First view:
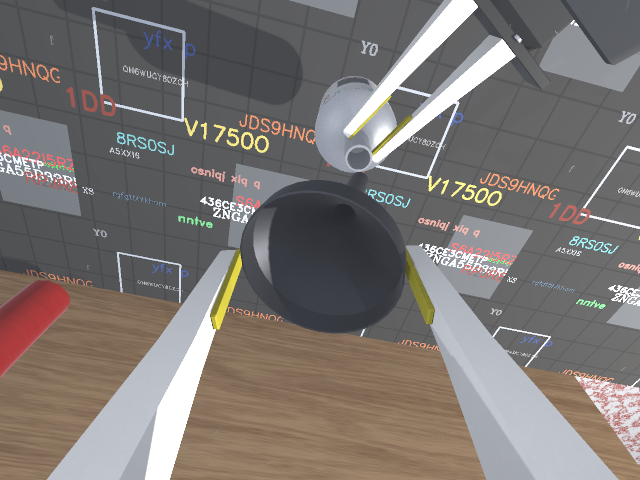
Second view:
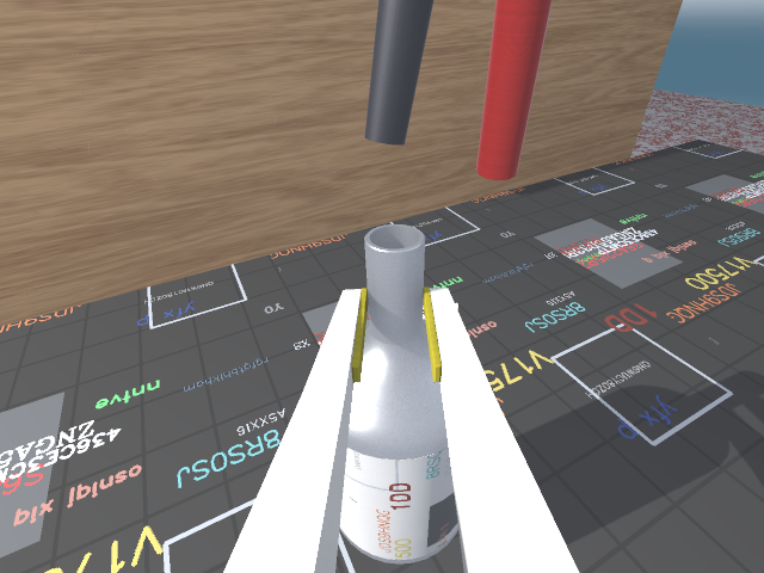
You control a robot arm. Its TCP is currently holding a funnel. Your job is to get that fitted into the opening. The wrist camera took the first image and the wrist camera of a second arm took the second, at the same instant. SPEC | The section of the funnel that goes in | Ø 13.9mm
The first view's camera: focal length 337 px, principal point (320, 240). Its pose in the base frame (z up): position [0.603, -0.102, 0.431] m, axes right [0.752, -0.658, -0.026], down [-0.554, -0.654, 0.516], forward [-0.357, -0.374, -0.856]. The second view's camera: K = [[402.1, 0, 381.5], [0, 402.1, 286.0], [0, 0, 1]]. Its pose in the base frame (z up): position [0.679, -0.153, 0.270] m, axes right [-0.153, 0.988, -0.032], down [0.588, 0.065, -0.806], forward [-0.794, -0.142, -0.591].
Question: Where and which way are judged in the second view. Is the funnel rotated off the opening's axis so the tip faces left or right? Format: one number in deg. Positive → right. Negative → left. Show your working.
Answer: Tip at (384, 140)
20 mm back along its center line: (397, 57)
If it were straight, that would be at (382, 56)
The difference has a component of 14.8 px right
At about 4.04 px/mm, that's 14.8 / 4.04 = 3.7 mm
Its rear end leans asin(3.7 / 20) = 11° that way, so its tip points left
Answer: -11
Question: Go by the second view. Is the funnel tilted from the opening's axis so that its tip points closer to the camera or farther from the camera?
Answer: closer
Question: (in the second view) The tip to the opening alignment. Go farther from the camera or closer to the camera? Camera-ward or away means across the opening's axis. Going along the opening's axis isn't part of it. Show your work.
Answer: The second view: tip at (384, 140), opening at (394, 236)
The first view: tip at (359, 180), opening at (358, 158)
Let g be the gap along the axis, d the offset away from the second view's camera, and s the offset to the right in the second view
s ≈ -2.3 mm
In the second view it looks 26.2 mm out along the axis: 0.89 g + 0.45 d = 26.2
In the first view it looks -1.3 mm across the axis (right is positive): -0.78 d - 0.63 s = -1.3
Solving: g = 27.7 mm, d = 3.5 mm
Answer: closer
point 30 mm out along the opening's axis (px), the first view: (360, 175)
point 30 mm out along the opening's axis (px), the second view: (393, 134)
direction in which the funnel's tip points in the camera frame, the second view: [-0.15, 0.87, 0.47]
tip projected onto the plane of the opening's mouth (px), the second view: (387, 231)
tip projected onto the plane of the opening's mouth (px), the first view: (357, 164)
